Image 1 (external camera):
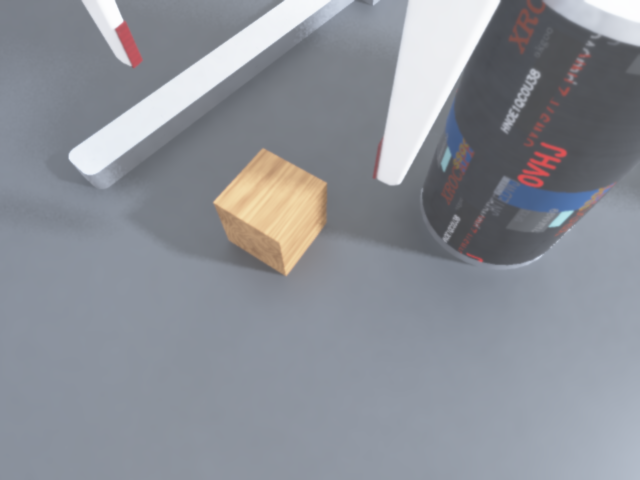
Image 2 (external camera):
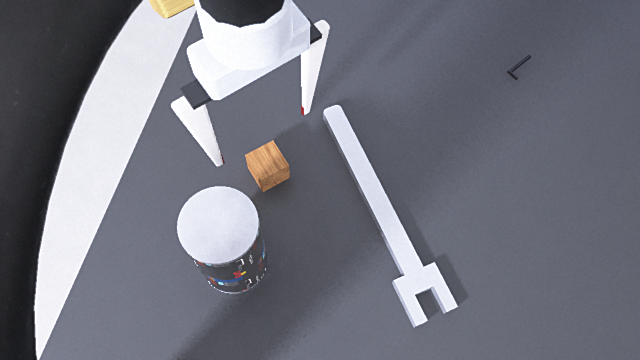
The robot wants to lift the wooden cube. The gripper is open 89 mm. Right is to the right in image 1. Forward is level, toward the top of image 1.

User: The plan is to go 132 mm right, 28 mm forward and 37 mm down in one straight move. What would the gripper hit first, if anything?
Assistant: The can
